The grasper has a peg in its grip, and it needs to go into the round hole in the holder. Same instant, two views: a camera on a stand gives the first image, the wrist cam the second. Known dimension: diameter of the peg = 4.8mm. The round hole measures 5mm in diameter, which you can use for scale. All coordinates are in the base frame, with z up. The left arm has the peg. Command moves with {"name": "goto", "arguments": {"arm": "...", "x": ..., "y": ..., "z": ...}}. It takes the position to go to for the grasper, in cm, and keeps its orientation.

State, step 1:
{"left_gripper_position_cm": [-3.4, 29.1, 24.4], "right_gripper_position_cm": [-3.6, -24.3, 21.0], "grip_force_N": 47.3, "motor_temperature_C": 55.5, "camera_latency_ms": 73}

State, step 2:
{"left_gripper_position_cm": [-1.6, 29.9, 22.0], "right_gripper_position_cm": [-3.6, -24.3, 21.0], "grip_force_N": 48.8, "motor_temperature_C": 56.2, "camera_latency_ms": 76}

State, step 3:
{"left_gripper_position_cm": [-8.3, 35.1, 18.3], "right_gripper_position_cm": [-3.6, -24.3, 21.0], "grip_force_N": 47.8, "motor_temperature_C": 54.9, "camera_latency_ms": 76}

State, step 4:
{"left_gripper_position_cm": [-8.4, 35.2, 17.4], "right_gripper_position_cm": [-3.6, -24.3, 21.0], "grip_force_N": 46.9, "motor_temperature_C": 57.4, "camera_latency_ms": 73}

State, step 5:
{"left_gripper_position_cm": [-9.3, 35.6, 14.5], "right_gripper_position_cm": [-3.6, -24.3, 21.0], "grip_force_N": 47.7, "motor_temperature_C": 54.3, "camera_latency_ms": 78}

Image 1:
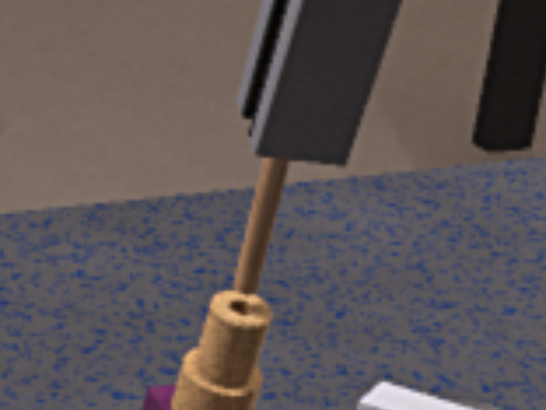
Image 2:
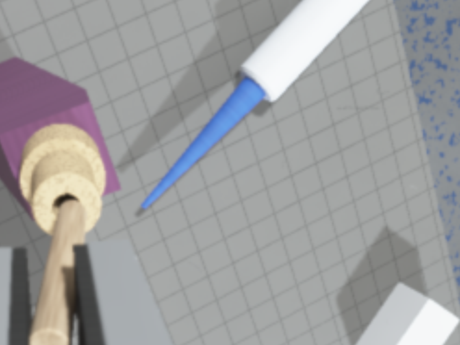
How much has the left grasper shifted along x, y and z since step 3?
[-1.0, 0.5, -3.8]

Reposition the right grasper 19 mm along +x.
{"name": "goto", "arguments": {"arm": "right", "x": -1.7, "y": -24.3, "z": 21.0}}
